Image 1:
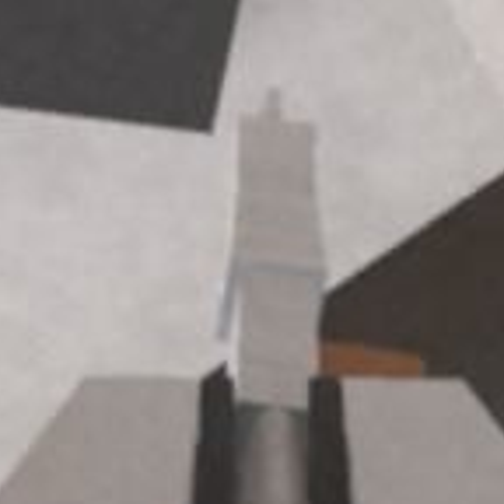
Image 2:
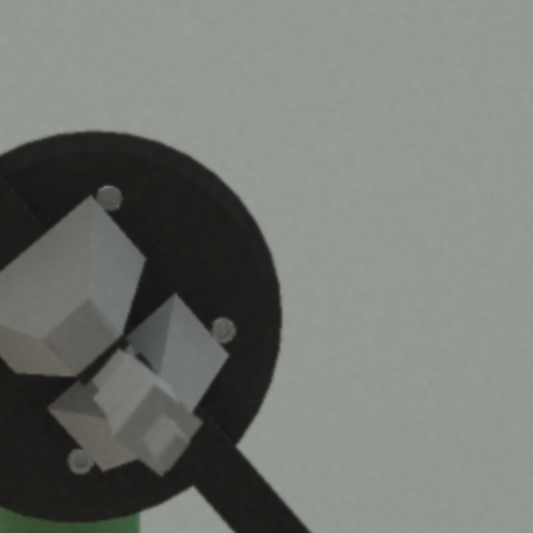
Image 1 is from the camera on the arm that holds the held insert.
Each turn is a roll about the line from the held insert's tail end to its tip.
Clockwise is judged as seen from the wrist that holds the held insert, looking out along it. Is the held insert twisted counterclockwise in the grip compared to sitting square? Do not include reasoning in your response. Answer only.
No
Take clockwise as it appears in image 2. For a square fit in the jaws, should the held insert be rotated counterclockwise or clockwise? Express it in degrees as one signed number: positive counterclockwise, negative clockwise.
-10
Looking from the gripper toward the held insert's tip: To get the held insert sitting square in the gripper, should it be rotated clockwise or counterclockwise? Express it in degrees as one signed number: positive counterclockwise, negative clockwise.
10
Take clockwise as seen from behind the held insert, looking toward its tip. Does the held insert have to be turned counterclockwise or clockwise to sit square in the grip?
Counterclockwise
